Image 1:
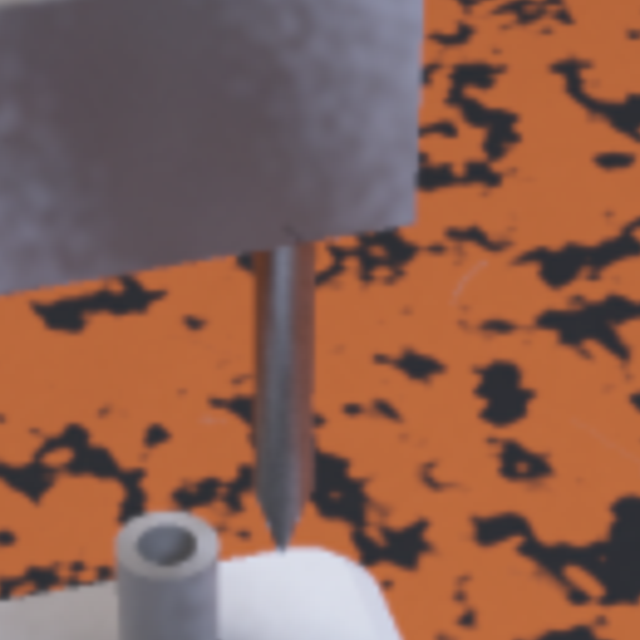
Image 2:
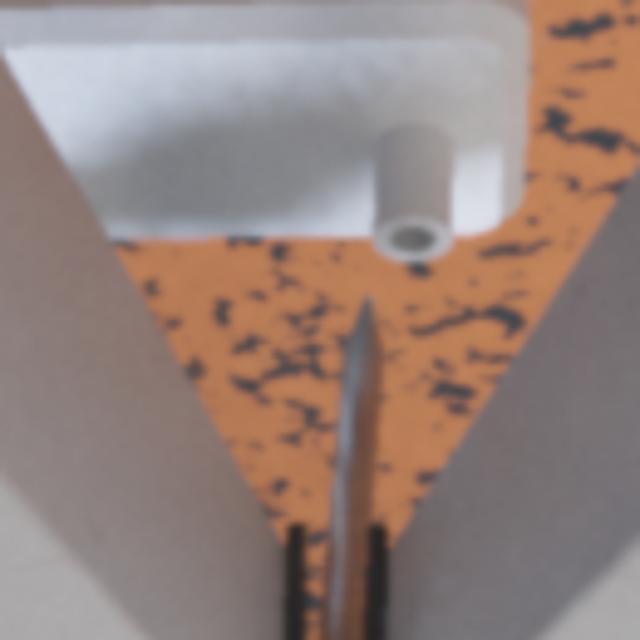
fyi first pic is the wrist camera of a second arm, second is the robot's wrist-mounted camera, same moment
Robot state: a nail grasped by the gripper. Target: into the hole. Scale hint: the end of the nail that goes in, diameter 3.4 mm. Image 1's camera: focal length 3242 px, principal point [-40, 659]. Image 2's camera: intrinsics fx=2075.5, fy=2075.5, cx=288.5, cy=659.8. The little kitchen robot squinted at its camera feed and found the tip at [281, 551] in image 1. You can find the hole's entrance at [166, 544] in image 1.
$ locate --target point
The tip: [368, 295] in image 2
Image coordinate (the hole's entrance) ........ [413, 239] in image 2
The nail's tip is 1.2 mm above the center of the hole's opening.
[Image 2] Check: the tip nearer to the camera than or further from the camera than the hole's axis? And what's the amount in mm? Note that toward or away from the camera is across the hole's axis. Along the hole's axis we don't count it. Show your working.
Image 2: tip at [368, 295], hole at [413, 239]
Image 1: tip at [281, 551], hole at [166, 544]
Let g be the gap along the axis, d the offset away from image 2's camera, and s the offset to the right in image 2
s ≈ -3.4 mm
In image 2 it looks 4.3 mm out along the axis: 0.85 g + 0.53 d + 0.01 s = 4.3
In image 1 it looks 6.7 mm across the axis (right is positive): 0.99 d - 0.17 s = 6.7
Solving: g = 1.2 mm, d = 6.2 mm
=> further, 6.2 mm
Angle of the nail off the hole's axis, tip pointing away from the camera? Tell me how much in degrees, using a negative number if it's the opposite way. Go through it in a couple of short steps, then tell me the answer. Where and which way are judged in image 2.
Tip at [368, 295]
20 mm back along its center line: [350, 527]
If it were straight, that would be at [363, 528]
The difference has a component of 0.7 px nearer to the camera
At about 5.48 px/mm, that's 0.7 / 5.48 = 0.1 mm
Its tail end leans asin(0.1 / 20) = 0° that way
=> 0
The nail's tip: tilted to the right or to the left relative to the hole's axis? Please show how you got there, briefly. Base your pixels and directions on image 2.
Tip at [368, 295]
20 mm back along its center line: [350, 527]
If it were straight, that would be at [363, 528]
The difference has a component of 13.1 px to the left
At about 13.33 px/mm, that's 13.1 / 13.33 = 1.0 mm
Its tail end leans asin(1.0 / 20) = 3° that way, so its tip points to the right
=> right
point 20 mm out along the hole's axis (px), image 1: [158, 271]
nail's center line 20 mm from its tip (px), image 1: [284, 285]
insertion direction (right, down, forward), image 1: [0.07, 0.73, 0.69]
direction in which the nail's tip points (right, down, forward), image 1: [0.06, 0.69, 0.72]
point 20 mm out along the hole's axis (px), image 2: [409, 479]
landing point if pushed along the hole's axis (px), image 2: [368, 282]
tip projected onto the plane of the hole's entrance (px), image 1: [281, 566]
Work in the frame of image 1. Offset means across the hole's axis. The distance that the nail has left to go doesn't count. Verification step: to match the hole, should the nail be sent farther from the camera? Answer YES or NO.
YES
